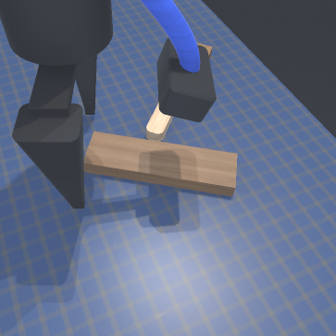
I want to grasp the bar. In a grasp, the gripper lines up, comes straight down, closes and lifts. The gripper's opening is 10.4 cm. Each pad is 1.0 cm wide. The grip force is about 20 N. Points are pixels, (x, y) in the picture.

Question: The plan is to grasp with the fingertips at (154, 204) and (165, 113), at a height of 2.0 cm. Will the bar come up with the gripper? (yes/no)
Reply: no
